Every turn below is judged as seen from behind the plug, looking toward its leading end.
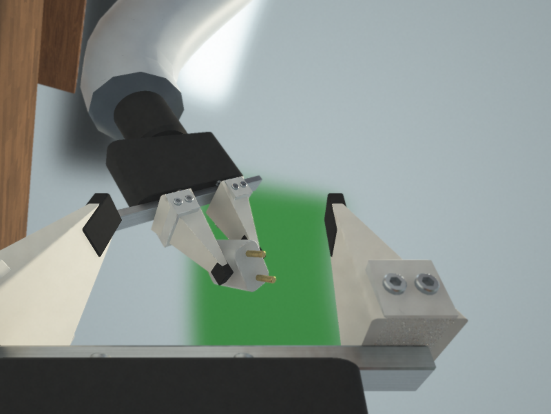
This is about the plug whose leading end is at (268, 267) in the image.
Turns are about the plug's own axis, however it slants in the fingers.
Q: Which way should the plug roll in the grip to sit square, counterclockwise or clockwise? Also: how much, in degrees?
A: Counterclockwise, 9 degrees
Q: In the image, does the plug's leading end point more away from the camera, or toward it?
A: Toward
